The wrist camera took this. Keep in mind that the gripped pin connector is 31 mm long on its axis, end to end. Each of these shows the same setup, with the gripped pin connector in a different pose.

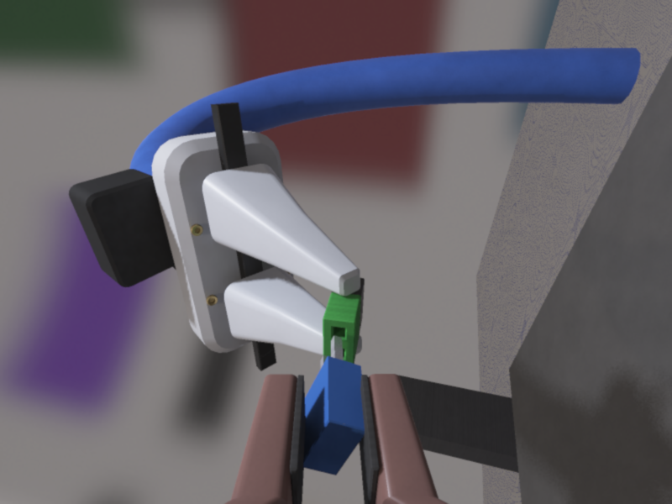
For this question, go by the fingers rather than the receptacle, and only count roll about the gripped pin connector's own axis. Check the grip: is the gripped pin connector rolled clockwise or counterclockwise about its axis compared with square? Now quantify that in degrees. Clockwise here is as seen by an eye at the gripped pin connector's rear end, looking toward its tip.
clockwise, 22.1 deg
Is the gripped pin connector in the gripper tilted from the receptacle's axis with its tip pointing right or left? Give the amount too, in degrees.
left, 11.0 deg
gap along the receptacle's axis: 3 mm

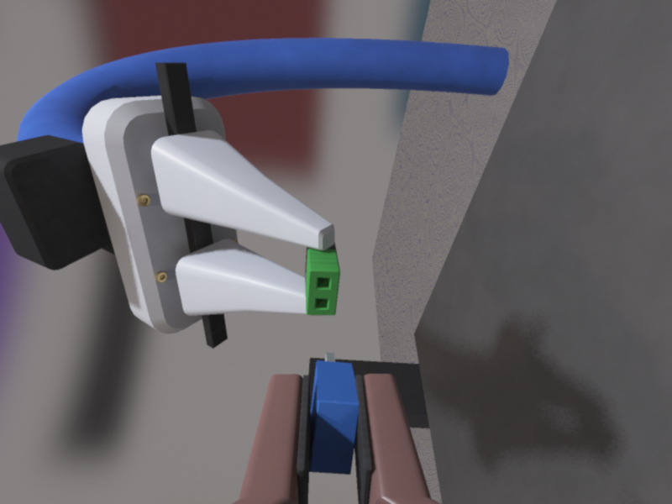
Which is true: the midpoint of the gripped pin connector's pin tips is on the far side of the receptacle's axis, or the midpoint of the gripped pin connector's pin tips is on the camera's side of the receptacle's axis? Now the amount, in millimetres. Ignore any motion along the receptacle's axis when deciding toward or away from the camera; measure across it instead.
far side, 15 mm
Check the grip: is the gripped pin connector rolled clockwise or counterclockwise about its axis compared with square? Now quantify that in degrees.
clockwise, 6.4 deg
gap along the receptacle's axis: 17 mm

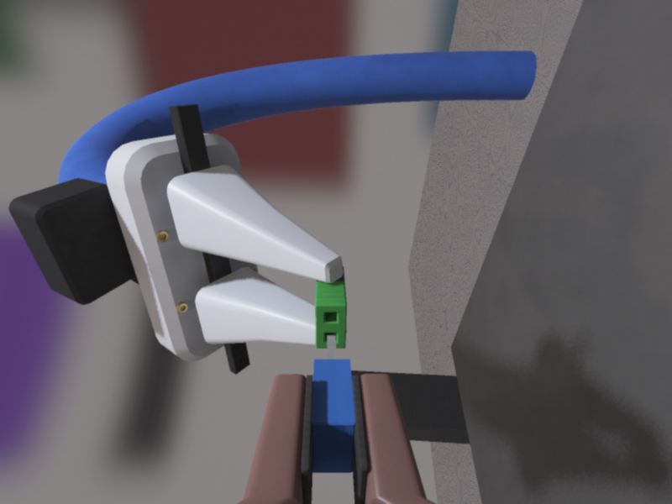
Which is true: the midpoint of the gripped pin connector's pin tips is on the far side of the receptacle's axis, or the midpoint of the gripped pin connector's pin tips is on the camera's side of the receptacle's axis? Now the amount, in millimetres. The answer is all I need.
0 mm
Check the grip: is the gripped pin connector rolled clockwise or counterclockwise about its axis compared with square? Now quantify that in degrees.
0.0 deg
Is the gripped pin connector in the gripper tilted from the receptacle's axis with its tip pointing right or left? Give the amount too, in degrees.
0.0 deg
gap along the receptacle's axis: 9 mm

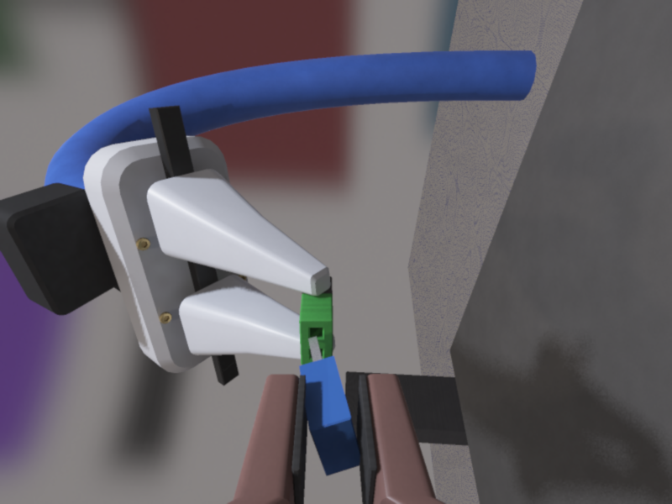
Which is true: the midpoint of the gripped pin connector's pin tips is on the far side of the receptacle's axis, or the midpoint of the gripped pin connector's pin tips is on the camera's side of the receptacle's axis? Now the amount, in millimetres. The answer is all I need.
far side, 1 mm
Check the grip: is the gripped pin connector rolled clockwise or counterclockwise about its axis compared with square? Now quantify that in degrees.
counterclockwise, 12.2 deg
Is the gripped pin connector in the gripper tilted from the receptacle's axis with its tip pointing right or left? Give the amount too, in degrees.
left, 10.1 deg
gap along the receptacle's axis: 2 mm

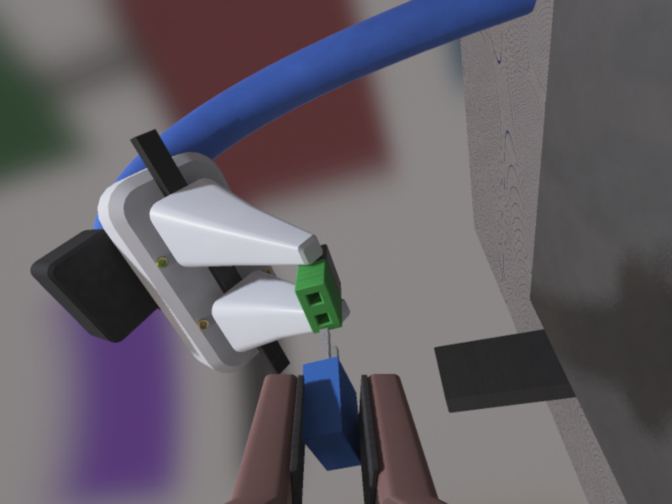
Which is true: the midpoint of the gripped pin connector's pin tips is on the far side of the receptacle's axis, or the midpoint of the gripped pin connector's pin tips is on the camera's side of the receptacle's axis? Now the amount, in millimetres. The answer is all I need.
far side, 4 mm
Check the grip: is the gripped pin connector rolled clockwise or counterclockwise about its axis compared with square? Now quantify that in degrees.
counterclockwise, 18.5 deg
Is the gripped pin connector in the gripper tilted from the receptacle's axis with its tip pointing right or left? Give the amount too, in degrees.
left, 2.7 deg
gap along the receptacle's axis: 8 mm

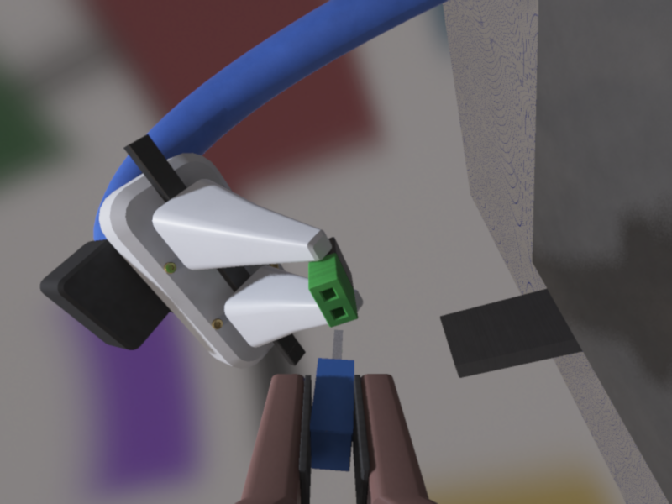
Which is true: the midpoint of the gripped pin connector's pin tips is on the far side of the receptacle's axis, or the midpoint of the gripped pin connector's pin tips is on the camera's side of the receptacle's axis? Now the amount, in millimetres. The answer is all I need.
far side, 6 mm
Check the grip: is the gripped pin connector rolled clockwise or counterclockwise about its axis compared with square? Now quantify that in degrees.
0.0 deg
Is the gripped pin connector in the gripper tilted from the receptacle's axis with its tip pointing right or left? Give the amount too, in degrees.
right, 6.7 deg
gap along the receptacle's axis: 10 mm

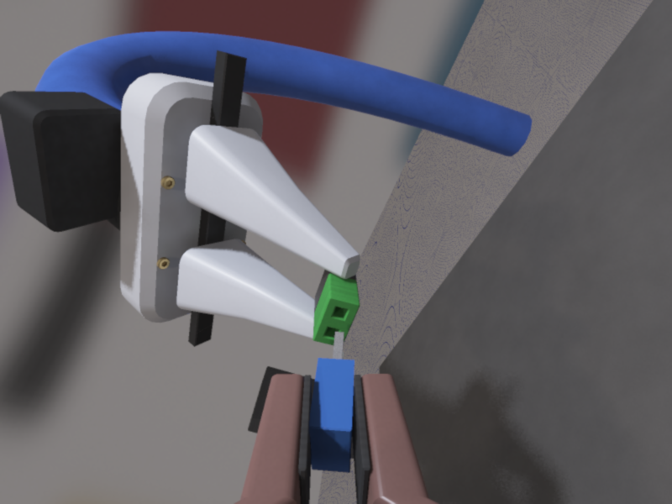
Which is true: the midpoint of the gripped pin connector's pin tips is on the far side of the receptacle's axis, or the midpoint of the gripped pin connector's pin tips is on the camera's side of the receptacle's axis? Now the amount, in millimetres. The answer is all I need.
far side, 2 mm
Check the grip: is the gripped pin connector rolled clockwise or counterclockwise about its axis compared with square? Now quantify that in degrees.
counterclockwise, 1.2 deg
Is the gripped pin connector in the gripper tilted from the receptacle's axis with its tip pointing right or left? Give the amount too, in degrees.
right, 5.7 deg
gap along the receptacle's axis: 8 mm

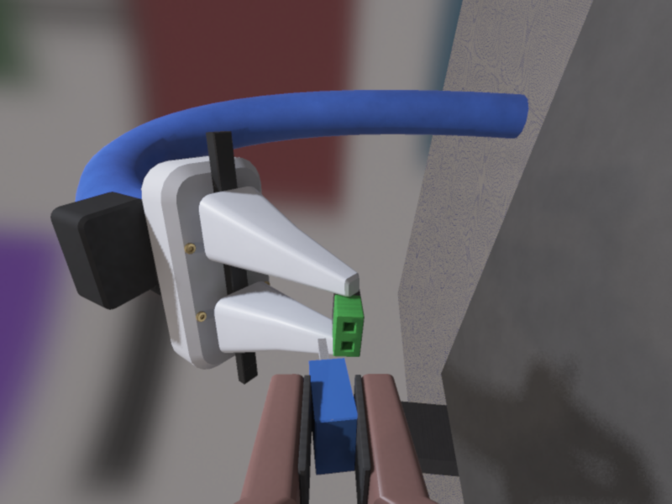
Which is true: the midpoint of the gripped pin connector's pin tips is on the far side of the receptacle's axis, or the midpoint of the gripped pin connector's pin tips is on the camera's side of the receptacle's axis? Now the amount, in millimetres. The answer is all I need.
camera's side, 9 mm
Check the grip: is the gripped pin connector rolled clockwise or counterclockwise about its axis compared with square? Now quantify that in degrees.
0.0 deg
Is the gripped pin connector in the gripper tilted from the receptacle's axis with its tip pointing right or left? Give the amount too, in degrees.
left, 6.2 deg
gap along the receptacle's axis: 18 mm
